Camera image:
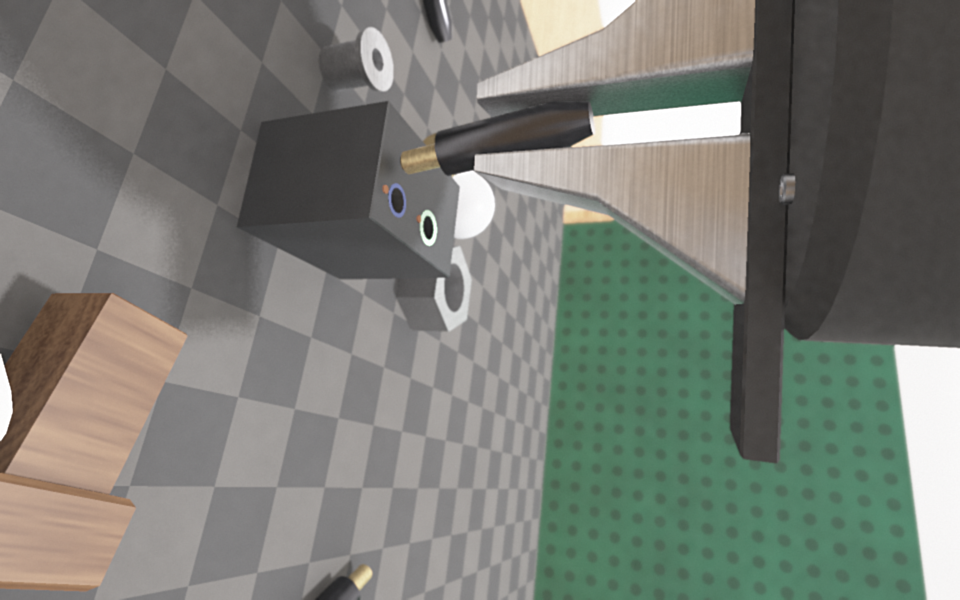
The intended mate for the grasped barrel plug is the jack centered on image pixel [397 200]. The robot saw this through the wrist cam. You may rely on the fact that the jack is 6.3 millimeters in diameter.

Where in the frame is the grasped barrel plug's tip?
[404, 163]
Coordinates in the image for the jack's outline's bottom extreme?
[399, 213]
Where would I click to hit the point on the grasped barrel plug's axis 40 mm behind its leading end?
[566, 124]
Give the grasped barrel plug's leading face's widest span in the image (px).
17 px
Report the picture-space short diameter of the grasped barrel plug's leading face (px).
7 px
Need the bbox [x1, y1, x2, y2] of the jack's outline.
[390, 187, 403, 213]
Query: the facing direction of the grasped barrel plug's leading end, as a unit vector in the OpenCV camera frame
[-0.92, 0.11, 0.37]
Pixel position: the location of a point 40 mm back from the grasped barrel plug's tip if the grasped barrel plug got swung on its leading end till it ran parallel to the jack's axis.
[568, 145]
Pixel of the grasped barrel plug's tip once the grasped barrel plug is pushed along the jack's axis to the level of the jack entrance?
[397, 164]
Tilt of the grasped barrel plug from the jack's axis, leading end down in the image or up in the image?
Down
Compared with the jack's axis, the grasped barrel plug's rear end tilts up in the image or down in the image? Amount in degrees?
Up, 6 degrees
